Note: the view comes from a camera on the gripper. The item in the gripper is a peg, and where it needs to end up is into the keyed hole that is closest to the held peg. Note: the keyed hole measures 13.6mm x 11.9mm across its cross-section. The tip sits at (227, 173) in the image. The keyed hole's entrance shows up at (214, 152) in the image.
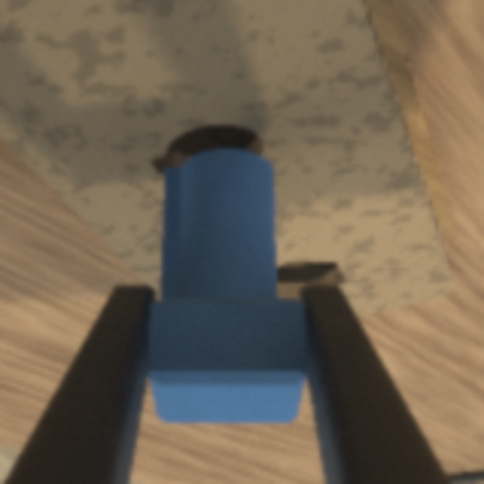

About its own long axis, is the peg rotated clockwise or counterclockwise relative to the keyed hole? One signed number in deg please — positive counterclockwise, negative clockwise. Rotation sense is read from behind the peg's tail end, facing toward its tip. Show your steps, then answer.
Across its tip, its midline runs from (173, 173) to (281, 173)
Matched to the keyed hole, that would run from (176, 181) to (279, 164)
So it's rolled about 18° clockwise
=> -18
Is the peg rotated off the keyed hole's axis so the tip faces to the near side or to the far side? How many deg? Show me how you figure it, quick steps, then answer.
If it were straight, the peg would be seen about 59° from end-on
It's seen about 61° from end-on
Its tail end leans 61 - 59 = 2° to the far side, so its tip points to the near side
=> 2° to the near side
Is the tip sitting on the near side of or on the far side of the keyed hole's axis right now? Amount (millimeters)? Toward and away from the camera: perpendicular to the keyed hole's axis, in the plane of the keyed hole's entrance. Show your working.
Tip at (227, 173), keyed hole at (214, 152)
Gap along the axis ≈ 3.3 mm
Pushed straight in, it lands at (224, 149)
Its miss has a component of 1.2 px to the near side
Scale that way ≈ 4.46 px/mm
Offset = 1.2 / 4.46 = 0.3 mm
=> 0.3 mm to the near side
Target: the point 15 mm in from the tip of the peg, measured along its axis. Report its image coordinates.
(227, 292)
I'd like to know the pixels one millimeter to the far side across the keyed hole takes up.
4.5
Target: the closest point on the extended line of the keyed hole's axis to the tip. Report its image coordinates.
(217, 175)
